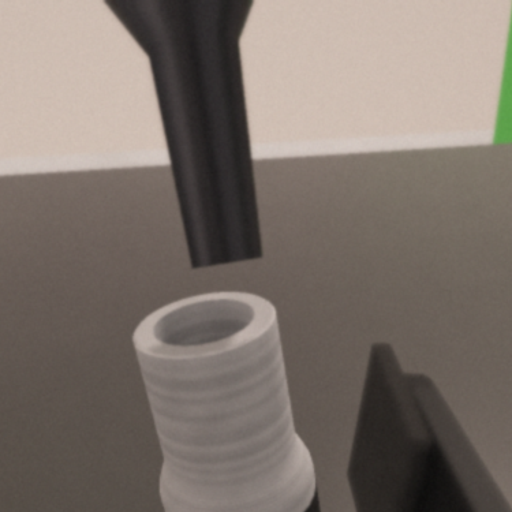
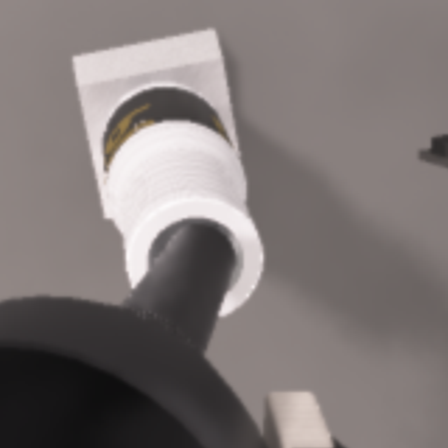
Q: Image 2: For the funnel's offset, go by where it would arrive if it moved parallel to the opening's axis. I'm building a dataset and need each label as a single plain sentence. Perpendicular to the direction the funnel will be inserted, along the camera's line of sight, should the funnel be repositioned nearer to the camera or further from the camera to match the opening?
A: It should be repositioned further from the camera.
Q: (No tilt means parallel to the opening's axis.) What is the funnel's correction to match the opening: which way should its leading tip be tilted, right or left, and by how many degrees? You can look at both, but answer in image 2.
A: Left, 19.5 degrees
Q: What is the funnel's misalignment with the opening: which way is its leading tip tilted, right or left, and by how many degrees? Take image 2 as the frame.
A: Right, 19.5 degrees
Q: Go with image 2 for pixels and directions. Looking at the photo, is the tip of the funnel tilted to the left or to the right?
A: To the right.
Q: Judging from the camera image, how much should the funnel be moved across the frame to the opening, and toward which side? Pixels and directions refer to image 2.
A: 1.5 mm toward the left
